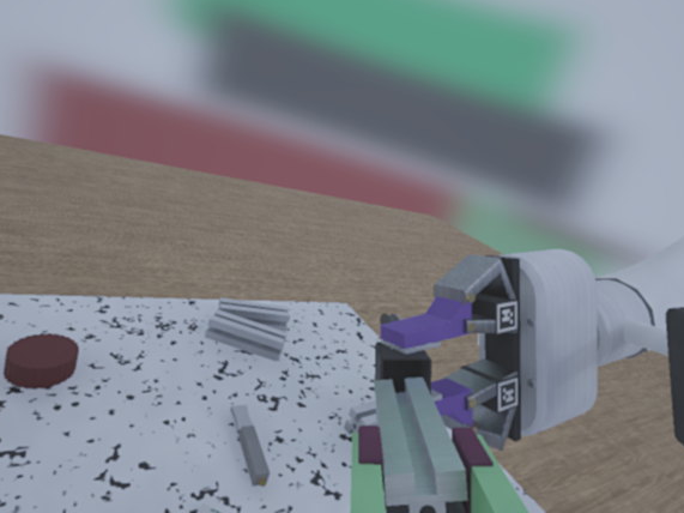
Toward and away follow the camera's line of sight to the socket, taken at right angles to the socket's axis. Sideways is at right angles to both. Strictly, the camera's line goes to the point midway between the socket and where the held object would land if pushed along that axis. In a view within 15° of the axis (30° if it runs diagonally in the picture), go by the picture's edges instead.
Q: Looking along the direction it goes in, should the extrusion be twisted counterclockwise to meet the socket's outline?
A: No.

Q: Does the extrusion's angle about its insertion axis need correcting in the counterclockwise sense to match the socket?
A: No.

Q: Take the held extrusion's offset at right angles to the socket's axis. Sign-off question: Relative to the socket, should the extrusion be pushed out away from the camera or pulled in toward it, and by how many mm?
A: Out away from the camera, 2.8 mm

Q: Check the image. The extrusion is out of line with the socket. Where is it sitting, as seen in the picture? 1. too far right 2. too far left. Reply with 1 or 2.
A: 2

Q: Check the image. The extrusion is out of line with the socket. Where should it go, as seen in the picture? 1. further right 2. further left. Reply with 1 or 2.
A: 1

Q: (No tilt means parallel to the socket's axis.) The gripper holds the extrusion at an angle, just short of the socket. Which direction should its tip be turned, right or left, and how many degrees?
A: Left, 2 degrees

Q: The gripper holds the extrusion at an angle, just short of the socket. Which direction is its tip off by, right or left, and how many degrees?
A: Right, 2 degrees

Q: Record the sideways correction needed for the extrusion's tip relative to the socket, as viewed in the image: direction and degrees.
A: Left, 2°

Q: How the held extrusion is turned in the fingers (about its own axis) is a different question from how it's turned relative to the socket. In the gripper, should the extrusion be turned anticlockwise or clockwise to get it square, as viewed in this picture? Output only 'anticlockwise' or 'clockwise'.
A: clockwise

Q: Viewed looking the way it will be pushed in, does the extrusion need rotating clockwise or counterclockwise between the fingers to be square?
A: clockwise

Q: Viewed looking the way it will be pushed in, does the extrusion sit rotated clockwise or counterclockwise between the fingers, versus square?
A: counterclockwise

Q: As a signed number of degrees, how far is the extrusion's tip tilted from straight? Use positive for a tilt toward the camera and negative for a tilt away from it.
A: -3°
